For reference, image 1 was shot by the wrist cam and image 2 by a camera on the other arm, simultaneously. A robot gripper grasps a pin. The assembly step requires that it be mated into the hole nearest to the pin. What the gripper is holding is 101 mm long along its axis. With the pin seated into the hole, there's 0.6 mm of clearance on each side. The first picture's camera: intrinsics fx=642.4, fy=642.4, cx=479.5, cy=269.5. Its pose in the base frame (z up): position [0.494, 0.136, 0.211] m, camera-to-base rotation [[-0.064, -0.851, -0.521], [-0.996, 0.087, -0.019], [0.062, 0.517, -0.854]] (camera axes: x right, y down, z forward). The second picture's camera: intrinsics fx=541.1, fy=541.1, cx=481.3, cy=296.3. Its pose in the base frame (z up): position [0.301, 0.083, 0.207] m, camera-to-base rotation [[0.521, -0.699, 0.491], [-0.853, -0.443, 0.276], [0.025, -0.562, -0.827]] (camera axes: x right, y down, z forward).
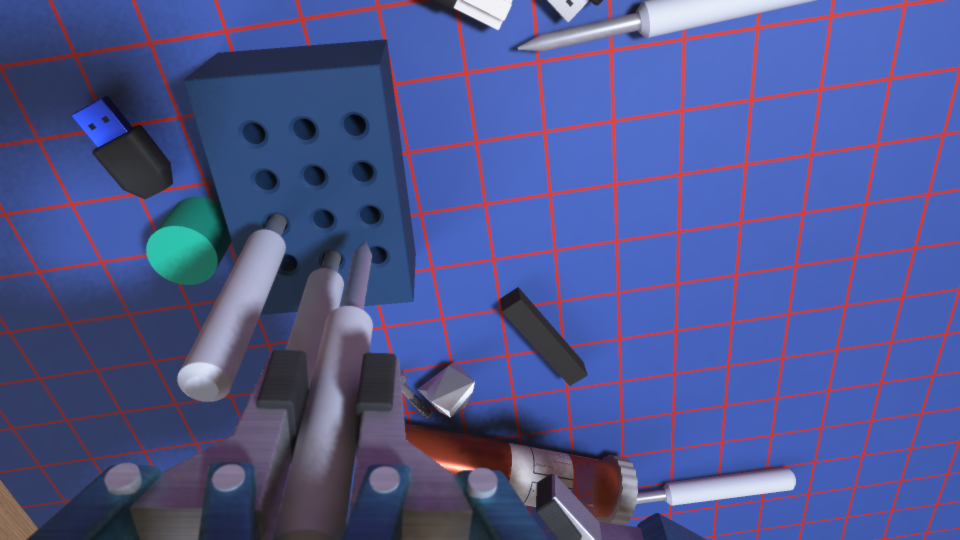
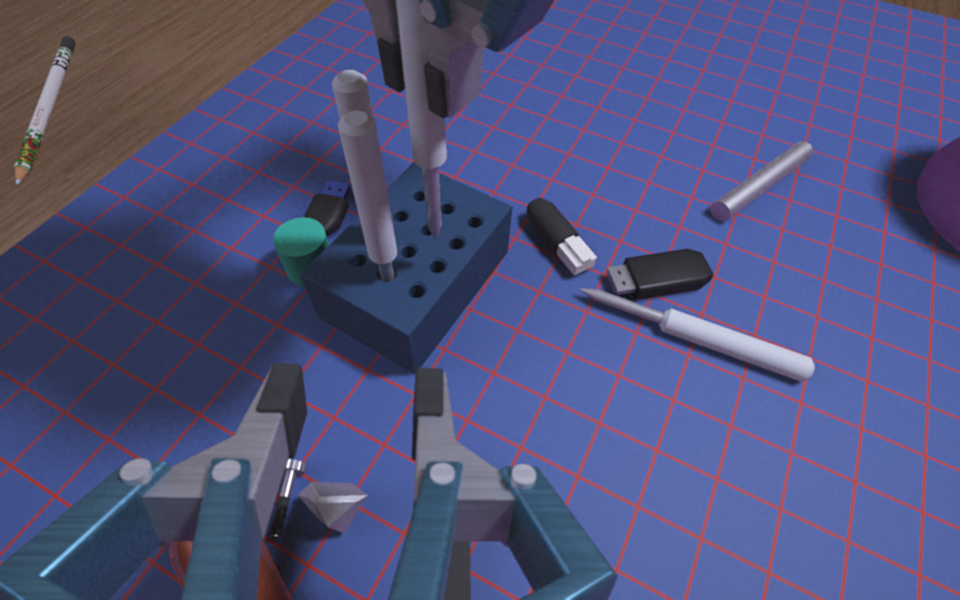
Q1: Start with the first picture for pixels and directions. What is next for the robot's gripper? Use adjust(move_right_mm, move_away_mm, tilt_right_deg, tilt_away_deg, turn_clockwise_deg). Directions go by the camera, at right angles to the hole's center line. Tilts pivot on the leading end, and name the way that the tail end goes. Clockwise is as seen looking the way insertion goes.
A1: adjust(0.0, 0.1, 0, 0, 0)
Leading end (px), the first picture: (365, 242)
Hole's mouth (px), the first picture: (370, 216)
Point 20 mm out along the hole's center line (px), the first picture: (363, 248)
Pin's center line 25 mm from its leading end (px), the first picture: (356, 289)
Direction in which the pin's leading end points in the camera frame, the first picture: [-0.06, -0.52, 0.85]
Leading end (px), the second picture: (435, 238)
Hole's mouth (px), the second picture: (437, 265)
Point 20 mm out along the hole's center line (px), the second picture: (434, 232)
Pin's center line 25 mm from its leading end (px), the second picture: (432, 190)
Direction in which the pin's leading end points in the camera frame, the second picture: [-0.02, 0.56, 0.83]
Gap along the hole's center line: 16 mm
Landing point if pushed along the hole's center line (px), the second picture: (437, 265)
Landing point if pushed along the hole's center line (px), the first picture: (370, 216)
